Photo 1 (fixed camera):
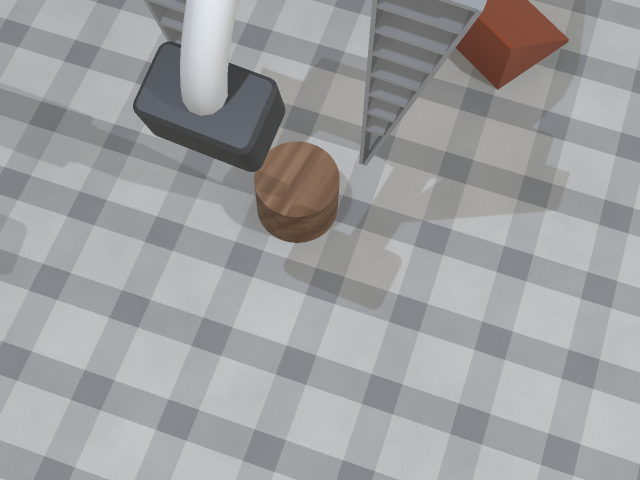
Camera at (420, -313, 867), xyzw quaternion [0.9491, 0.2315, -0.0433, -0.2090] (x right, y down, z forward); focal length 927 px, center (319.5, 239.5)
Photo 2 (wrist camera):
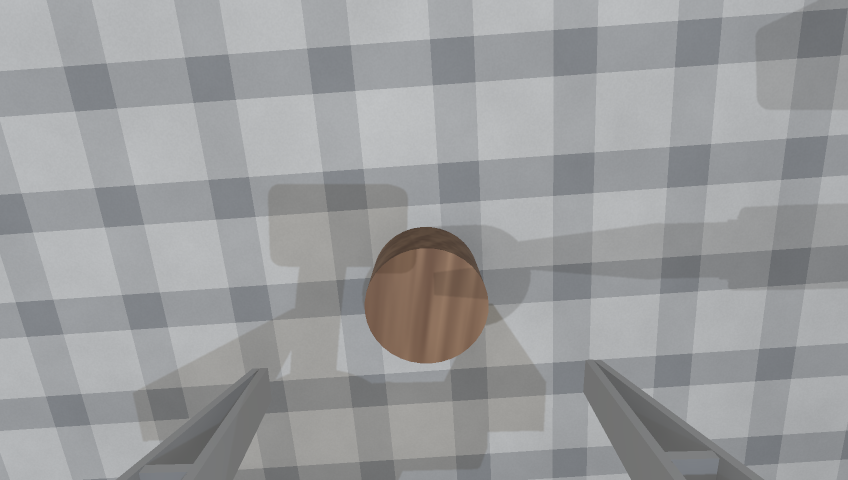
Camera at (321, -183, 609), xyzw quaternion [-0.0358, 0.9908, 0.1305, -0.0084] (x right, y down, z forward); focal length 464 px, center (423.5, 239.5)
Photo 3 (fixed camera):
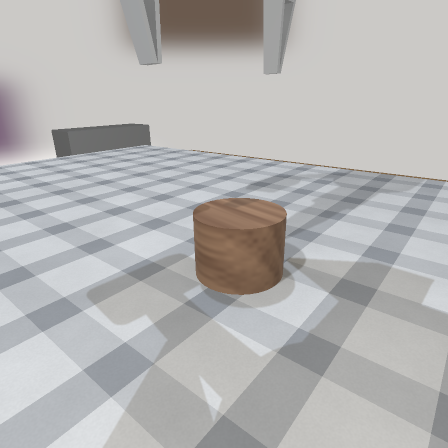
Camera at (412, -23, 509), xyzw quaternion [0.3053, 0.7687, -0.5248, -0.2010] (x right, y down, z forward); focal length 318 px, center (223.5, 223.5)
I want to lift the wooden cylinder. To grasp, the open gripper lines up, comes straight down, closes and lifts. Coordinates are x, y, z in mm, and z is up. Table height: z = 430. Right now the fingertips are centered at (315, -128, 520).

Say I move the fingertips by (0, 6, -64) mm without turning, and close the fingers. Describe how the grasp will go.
It's held firmly, and lifts cleanly.

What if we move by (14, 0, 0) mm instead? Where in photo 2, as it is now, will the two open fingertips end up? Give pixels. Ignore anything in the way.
(204, 379) and (519, 372)

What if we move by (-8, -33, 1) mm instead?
(308, 241) and (655, 232)

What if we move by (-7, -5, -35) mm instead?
(331, 302) and (568, 296)

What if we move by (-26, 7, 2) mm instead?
(389, 425) and (703, 417)

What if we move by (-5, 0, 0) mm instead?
(293, 385) and (607, 377)

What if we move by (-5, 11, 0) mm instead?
(290, 427) and (596, 419)

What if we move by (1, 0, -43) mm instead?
(310, 305) and (533, 299)
